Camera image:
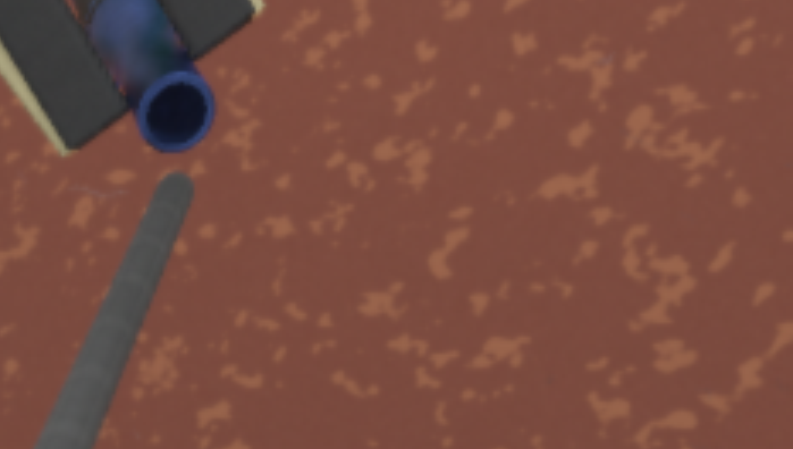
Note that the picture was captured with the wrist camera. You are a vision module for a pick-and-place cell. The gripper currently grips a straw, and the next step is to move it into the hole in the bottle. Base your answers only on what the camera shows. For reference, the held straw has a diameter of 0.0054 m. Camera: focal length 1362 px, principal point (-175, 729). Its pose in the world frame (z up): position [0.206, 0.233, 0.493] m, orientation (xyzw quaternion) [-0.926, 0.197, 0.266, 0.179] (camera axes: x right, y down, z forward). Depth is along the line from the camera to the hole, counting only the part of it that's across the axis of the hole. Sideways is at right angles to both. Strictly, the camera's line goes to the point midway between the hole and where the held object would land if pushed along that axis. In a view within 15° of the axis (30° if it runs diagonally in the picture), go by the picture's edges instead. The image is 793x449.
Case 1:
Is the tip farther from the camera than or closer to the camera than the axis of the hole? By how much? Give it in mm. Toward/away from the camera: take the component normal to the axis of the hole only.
7.6 mm farther
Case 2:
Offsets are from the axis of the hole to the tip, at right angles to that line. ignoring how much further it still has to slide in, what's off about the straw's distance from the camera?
it's too far
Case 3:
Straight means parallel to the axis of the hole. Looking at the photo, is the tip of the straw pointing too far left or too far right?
It's pointing too far right.
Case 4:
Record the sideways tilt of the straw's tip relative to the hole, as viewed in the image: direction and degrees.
Right, 13°
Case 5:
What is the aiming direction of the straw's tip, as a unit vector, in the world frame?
[0.22, 0.75, -0.63]
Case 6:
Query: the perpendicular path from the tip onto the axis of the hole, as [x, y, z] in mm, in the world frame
[5.2, 3.9, 6.0]
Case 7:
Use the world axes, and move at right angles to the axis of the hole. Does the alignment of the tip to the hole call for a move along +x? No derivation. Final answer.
Yes
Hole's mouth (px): (176, 114)
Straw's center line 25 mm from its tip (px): (149, 252)
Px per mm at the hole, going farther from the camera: 7.1
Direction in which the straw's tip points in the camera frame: [0.32, -0.60, 0.73]
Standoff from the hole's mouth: 6.1 mm
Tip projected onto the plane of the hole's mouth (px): (170, 179)
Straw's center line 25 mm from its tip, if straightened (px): (200, 247)
